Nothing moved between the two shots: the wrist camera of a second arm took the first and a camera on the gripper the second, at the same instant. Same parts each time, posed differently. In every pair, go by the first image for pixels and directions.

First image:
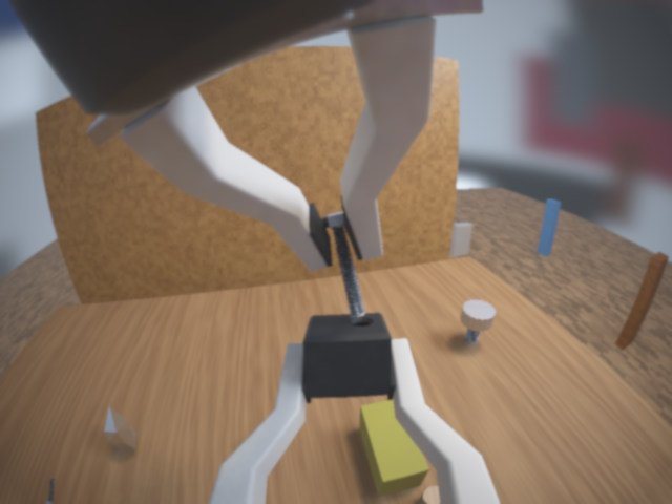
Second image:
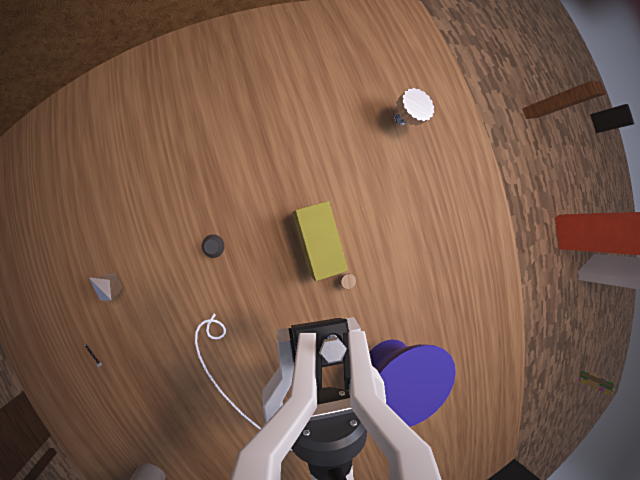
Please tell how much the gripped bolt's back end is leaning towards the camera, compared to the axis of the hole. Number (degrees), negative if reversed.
-1.1
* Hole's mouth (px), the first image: (360, 321)
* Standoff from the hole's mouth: 2.2 mm

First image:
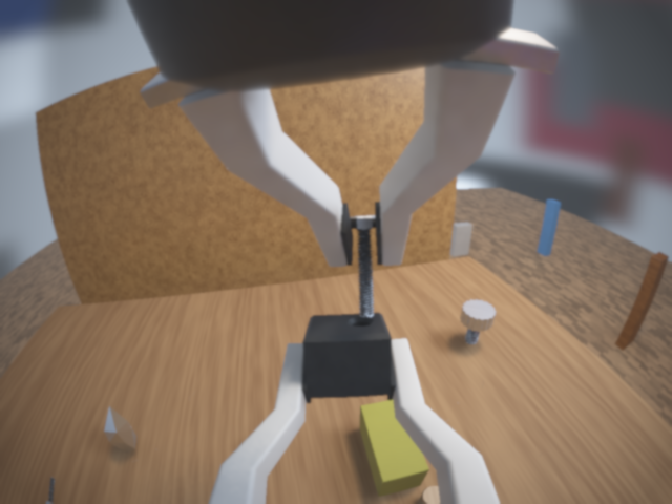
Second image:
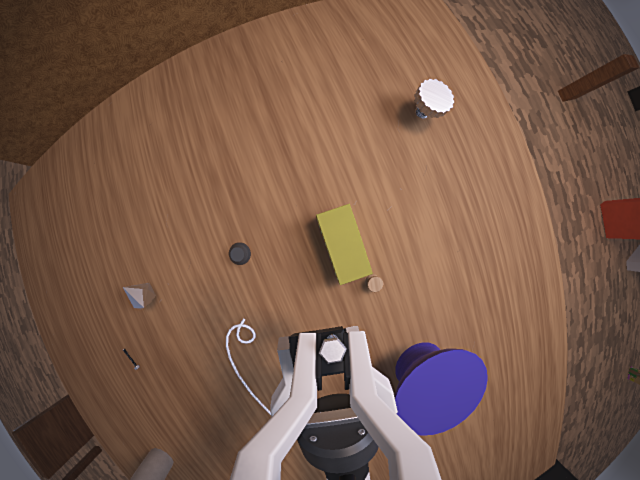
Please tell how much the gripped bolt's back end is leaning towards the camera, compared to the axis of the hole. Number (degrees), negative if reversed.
0.0
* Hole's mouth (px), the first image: (360, 321)
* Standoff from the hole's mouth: 0.1 mm
